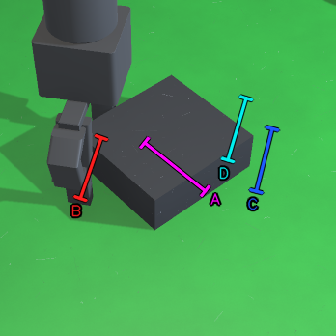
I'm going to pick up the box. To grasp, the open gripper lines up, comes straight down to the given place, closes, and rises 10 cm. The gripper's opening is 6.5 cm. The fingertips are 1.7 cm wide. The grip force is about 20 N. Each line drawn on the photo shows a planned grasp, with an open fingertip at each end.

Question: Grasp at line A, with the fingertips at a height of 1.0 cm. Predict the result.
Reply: A finger hits the box on the way in.
